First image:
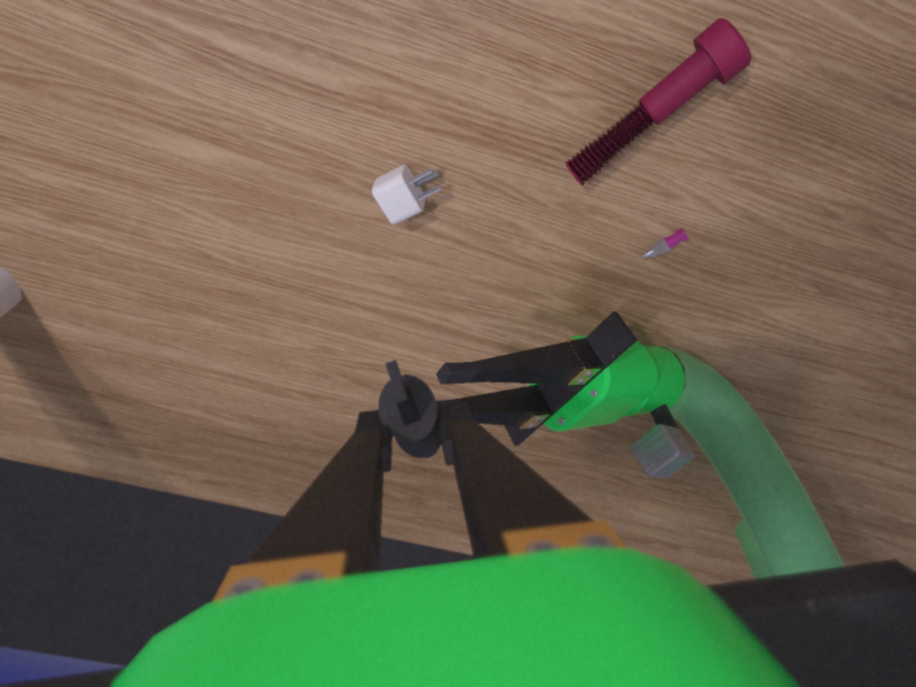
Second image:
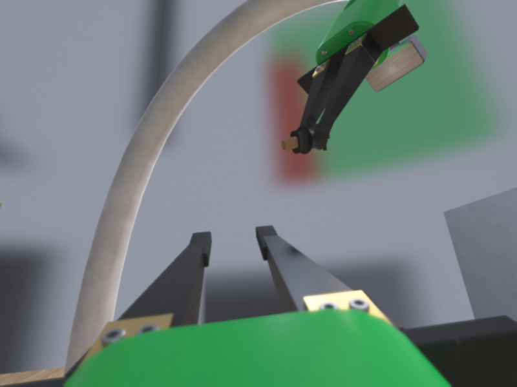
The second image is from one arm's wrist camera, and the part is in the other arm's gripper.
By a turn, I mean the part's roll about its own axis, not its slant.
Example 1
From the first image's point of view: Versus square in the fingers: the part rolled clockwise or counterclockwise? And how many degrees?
Counterclockwise, 13°

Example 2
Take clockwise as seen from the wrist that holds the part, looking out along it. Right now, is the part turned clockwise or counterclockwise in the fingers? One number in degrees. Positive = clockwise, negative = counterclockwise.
-13

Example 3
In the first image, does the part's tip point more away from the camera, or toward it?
Away

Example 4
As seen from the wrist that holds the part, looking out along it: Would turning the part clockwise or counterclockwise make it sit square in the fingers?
Clockwise

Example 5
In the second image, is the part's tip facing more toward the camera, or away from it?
Toward
